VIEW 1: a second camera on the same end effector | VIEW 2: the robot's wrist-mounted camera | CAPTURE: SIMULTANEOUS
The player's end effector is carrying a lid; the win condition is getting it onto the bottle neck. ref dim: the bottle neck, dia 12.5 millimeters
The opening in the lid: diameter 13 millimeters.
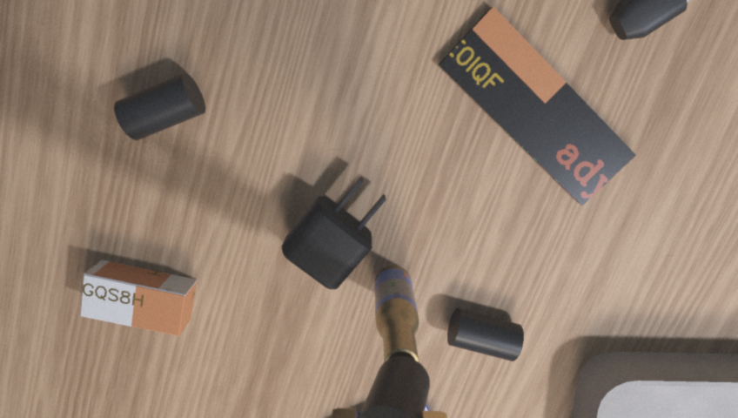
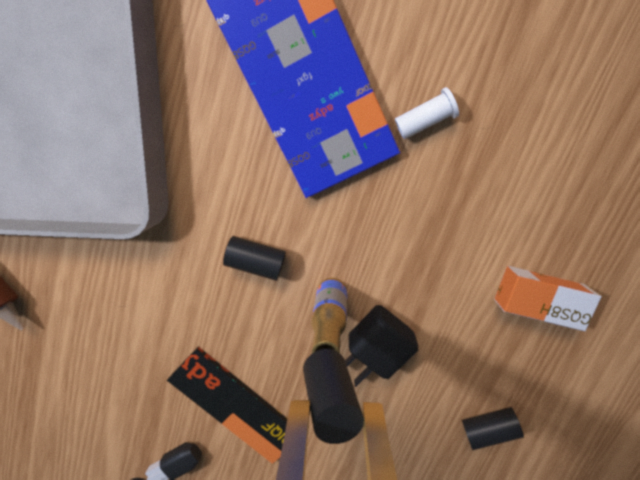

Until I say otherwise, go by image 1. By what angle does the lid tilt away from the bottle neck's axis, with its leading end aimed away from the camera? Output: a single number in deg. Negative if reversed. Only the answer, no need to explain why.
7
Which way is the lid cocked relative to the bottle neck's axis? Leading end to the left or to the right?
right
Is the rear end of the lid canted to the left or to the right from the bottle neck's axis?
left
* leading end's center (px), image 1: (403, 380)
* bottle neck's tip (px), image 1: (401, 363)
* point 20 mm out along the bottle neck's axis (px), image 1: (405, 399)
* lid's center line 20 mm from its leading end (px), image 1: (393, 413)
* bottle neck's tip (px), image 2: (325, 354)
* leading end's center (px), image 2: (324, 366)
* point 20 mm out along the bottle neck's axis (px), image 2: (322, 381)
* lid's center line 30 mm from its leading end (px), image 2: (338, 421)
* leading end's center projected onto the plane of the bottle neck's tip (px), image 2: (325, 354)
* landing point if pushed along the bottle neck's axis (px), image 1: (401, 364)
